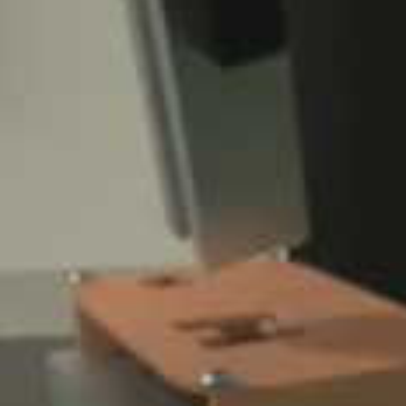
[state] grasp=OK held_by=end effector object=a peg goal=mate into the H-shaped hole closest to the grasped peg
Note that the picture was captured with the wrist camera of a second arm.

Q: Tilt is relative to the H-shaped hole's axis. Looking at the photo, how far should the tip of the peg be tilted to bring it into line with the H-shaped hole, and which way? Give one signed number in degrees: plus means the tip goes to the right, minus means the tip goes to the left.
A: -6°
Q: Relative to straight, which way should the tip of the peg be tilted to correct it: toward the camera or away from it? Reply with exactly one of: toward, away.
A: toward
